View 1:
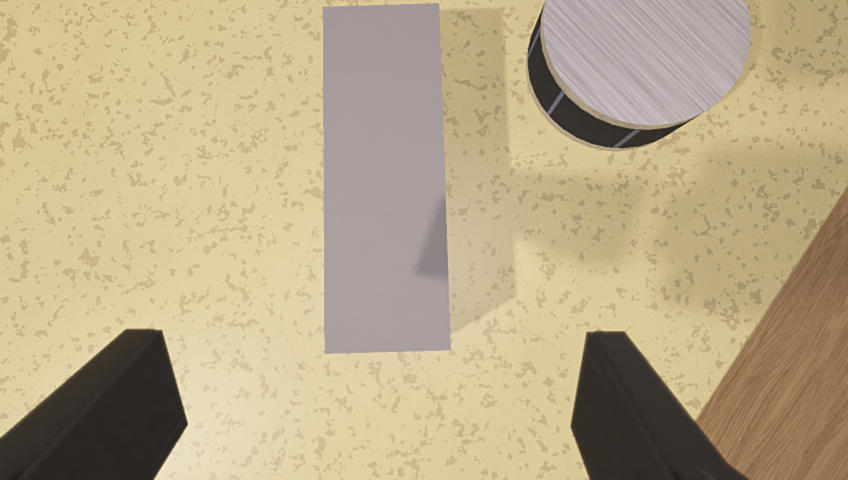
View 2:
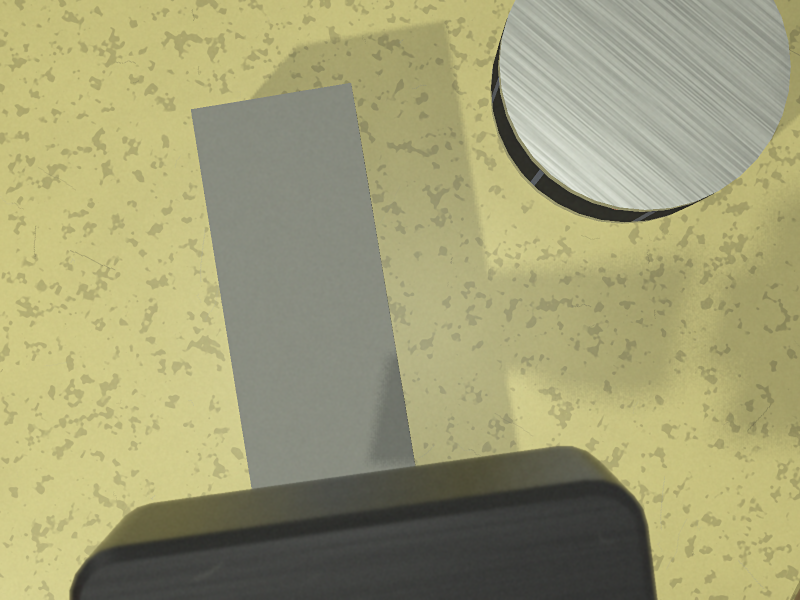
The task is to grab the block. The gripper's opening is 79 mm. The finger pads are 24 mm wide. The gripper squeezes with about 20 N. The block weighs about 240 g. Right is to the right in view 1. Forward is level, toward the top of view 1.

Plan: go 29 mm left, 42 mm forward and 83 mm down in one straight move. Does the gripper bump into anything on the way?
Yes.
